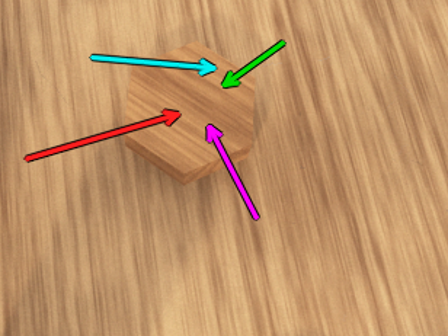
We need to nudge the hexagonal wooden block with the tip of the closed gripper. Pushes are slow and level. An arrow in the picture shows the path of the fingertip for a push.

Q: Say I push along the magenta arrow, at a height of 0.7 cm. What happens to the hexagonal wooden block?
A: It slides, and turns counterclockwise by about 20° (seen from above).
